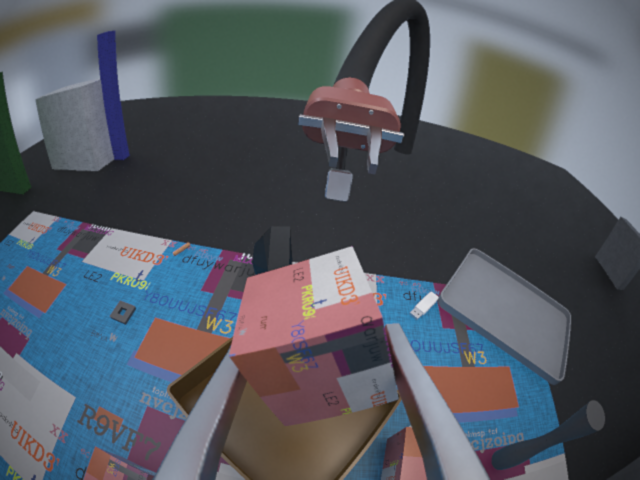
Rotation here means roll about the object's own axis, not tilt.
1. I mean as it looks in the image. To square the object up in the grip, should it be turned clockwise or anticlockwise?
clockwise
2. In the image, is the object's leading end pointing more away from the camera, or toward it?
away
